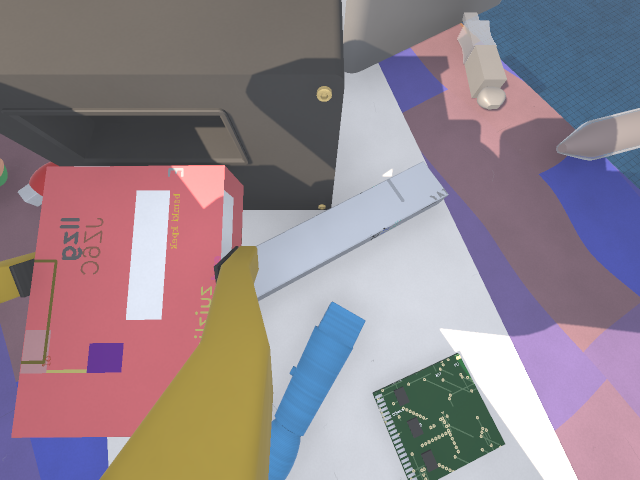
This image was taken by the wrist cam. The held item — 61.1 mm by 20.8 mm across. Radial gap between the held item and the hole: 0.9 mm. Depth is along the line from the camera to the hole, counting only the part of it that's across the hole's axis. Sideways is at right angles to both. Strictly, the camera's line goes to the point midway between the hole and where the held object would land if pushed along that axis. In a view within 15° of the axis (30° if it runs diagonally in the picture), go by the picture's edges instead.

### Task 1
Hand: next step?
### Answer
Tilt the held item's rear end 6° left and 7° closer to the camera, pivoting on its leading end. Move the held item 6 mm left and 8 mm closer to the camera. Then guide it straight in.
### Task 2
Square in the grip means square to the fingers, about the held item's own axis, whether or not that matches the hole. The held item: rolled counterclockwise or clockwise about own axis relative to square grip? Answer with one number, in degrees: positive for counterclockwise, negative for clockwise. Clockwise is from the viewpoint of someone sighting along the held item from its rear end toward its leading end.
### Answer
0
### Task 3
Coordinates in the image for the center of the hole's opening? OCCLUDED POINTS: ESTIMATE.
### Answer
[142, 142]
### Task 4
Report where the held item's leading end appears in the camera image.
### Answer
[156, 176]
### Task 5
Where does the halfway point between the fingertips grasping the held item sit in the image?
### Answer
[158, 258]
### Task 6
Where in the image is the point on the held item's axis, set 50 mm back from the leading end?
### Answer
[145, 310]
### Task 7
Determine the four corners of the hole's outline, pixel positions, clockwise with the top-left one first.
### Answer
[16, 118], [218, 118], [241, 161], [83, 161]
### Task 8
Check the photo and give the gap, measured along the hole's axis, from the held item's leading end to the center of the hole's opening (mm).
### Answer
8 mm
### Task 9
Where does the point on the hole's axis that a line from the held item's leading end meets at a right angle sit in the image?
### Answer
[138, 161]
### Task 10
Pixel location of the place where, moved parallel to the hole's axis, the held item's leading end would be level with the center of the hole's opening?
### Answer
[159, 159]
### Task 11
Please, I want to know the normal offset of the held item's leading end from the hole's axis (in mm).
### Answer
10 mm
